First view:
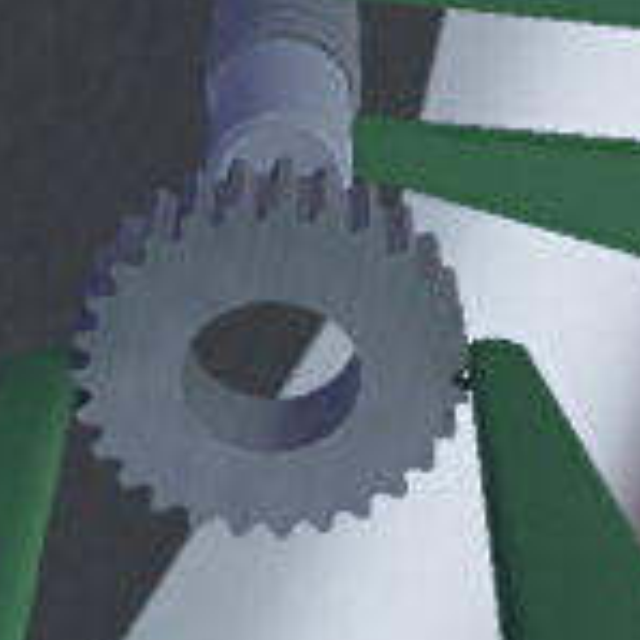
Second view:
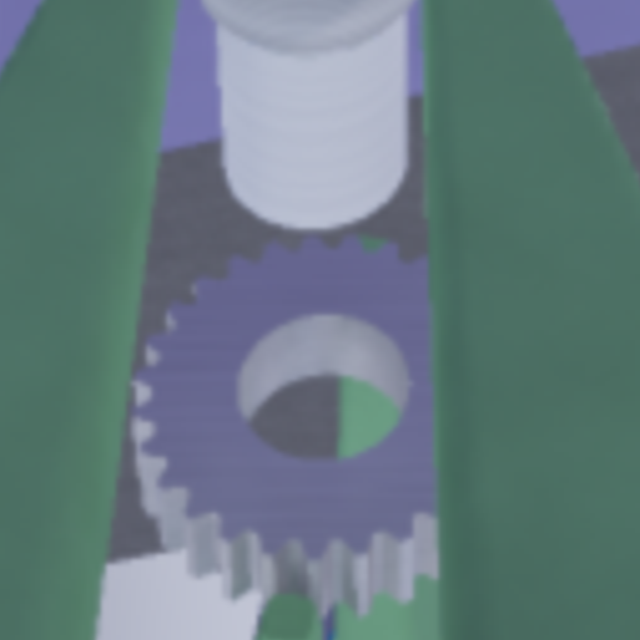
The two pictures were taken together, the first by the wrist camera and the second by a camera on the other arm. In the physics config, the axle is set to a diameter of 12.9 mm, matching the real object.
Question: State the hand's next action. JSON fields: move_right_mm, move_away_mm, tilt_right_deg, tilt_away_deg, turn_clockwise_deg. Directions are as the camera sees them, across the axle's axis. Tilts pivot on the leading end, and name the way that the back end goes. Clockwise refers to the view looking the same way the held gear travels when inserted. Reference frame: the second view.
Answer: {"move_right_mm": -0.1, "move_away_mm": 0.0, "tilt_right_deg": 0, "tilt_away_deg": 0, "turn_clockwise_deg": 0}
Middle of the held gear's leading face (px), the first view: (272, 327)
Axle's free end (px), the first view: (279, 182)
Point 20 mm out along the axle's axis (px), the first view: (274, 300)
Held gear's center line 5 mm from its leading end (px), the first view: (271, 363)
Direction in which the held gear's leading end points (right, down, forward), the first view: [-0.04, -0.42, 0.91]
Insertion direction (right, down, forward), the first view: [-0.03, -0.42, 0.91]
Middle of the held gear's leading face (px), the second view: (324, 385)
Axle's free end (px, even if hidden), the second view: (316, 166)
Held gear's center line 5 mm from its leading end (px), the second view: (325, 427)
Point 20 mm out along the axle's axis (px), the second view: (322, 352)
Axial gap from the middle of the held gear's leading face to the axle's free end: 23.8 mm
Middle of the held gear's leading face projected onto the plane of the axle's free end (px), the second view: (317, 166)
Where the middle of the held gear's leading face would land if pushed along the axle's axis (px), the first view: (279, 182)
